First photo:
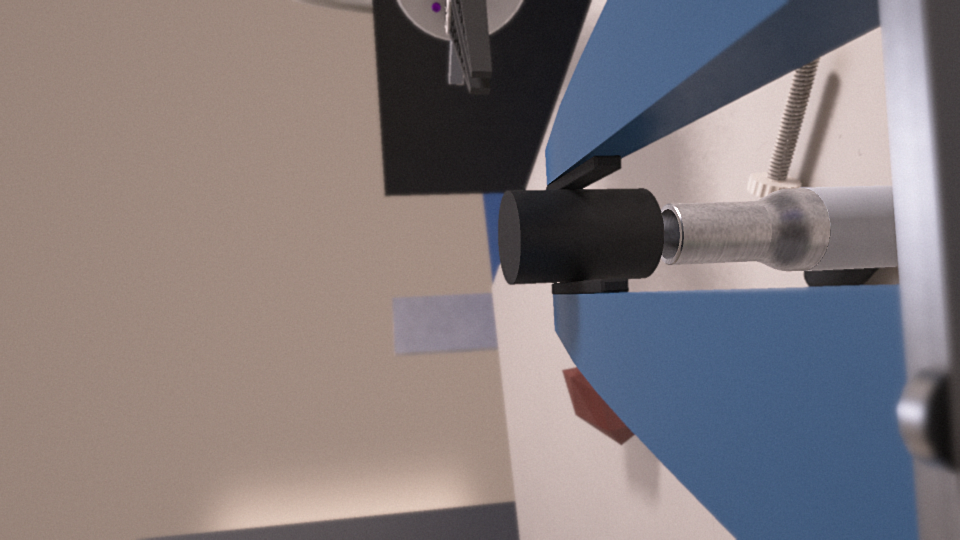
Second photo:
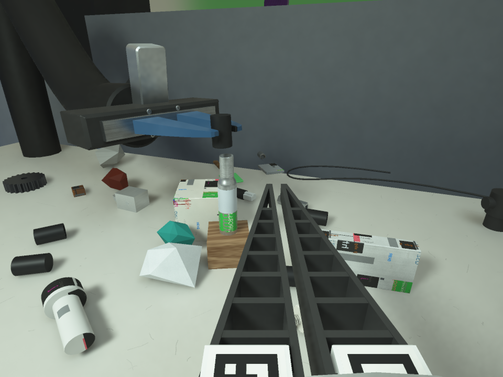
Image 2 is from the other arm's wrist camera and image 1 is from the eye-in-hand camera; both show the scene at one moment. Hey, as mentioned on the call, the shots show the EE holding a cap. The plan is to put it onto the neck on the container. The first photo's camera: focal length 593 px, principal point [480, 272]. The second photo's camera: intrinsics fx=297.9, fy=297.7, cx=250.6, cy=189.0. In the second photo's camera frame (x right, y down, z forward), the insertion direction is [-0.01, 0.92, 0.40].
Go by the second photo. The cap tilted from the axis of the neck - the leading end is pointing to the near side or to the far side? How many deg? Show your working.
If it were straight, the cap would be seen about 75° from end-on
It's seen about 77° from end-on
Its back end leans 77 - 75 = 2° to the far side, so its leading end points to the near side
Answer: 2° to the near side
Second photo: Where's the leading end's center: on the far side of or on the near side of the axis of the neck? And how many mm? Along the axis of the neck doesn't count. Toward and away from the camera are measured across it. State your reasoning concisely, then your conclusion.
The second photo: leading end at [222, 146], neck at [226, 155]
The first photo: leading end at [642, 233], neck at [667, 234]
Let g be the gap along the axis, d the offset away from the second photo's camera, and s the offset to the right in the second photo
s ≈ -3.1 mm
In the second photo it looks 8.1 mm out along the axis: 0.96 g + 0.29 d = 8.1
In the first photo it looks -0.4 mm across the axis (down is positive): 0.62 d + 0.78 s = -0.4
Solving: g = 7.5 mm, d = 3.3 mm
Answer: 3.3 mm to the far side
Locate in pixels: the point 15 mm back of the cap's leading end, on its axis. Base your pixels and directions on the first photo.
[569, 235]
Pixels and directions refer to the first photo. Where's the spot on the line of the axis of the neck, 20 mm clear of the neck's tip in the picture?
[573, 237]
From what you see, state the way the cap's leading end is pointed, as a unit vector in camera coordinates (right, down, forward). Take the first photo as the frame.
[0.98, -0.04, 0.19]
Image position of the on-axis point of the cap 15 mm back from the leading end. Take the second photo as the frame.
[221, 129]
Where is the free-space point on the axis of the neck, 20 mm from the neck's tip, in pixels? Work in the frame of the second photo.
[225, 132]
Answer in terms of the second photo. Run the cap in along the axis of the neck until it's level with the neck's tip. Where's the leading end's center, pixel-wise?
[222, 154]
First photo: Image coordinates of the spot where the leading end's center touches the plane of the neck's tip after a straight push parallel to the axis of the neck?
[678, 232]
